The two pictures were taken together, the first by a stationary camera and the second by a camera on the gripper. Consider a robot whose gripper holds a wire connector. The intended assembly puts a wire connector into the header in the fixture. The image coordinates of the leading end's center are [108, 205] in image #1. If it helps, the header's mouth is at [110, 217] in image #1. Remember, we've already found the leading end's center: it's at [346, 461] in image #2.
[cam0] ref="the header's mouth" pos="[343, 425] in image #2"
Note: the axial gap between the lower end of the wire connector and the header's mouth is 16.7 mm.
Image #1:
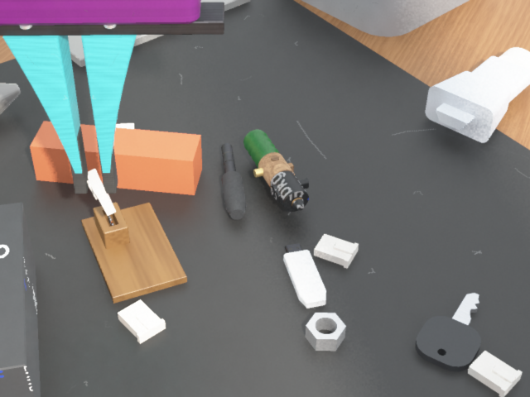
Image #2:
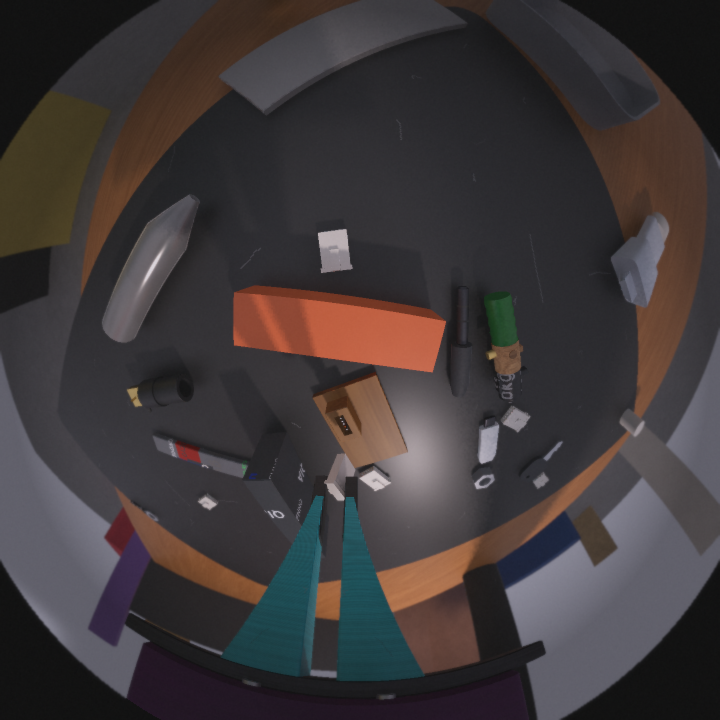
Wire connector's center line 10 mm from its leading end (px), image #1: [101, 192]
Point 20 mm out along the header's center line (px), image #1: [106, 187]
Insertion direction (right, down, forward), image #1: [-0.02, 0.76, 0.65]
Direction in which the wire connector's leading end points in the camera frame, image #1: [0.22, 0.66, 0.72]
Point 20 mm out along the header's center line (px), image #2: [341, 451]
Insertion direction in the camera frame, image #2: [-0.01, -0.39, 0.92]
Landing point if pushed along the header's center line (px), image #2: [347, 440]
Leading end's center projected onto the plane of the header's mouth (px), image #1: [111, 230]
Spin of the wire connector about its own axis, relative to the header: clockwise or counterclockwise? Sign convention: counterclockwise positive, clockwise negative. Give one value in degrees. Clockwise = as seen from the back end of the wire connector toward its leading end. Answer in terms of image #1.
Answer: 0
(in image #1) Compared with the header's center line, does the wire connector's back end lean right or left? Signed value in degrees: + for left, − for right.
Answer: +15
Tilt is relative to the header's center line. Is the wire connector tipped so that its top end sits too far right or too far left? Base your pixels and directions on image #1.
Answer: left
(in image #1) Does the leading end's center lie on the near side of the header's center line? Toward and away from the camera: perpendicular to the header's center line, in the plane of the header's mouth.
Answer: Yes
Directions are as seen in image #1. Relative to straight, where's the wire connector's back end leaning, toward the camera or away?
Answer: It's leaning toward the camera.
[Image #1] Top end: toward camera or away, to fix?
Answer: away
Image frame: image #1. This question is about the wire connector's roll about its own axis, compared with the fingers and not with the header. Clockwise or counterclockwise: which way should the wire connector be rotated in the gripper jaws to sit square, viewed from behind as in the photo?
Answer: Clockwise
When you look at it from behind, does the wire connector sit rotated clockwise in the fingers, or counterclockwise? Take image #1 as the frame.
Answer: counterclockwise
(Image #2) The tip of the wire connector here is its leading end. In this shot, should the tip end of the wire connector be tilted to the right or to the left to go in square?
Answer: It should be tilted to the left.
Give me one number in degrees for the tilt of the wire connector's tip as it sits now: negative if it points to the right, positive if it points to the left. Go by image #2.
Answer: -14°
